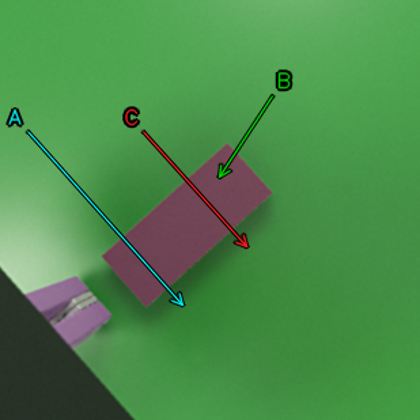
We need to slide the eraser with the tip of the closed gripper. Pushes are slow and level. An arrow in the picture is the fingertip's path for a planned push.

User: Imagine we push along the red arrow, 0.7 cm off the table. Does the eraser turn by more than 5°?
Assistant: Yes.
